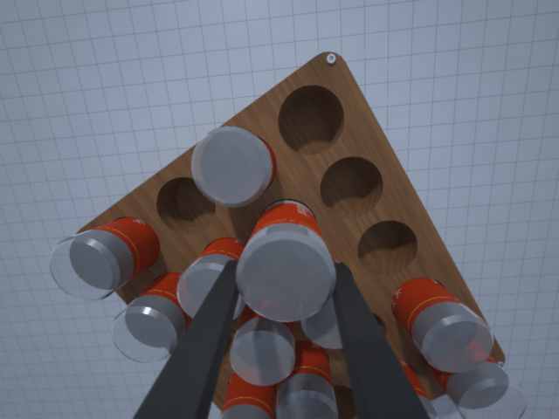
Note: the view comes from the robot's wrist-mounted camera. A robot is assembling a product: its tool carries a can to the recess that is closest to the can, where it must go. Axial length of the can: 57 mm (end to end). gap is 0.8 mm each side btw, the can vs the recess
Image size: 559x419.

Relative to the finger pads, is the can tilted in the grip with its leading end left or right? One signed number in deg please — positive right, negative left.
0
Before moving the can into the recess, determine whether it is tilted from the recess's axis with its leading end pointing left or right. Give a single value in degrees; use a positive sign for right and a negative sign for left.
0
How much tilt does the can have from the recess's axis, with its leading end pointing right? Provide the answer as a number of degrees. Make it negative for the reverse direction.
0
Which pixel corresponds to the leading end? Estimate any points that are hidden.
[287, 228]
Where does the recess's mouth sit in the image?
[287, 228]
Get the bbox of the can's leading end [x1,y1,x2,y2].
[262, 203, 312, 251]
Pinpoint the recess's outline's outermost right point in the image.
[317, 229]
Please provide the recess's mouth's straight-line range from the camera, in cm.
13.0 cm
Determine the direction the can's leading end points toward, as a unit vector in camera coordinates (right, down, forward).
[0.03, -0.22, 0.98]
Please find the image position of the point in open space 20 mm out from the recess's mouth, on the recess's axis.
[287, 240]
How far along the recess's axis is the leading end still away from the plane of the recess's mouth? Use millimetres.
2.5 mm
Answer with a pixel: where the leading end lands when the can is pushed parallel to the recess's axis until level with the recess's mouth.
[287, 226]
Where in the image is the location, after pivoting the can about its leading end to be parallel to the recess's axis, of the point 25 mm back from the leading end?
[286, 244]
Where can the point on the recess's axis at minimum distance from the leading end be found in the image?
[287, 229]
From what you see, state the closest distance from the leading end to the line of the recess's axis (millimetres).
0.7 mm
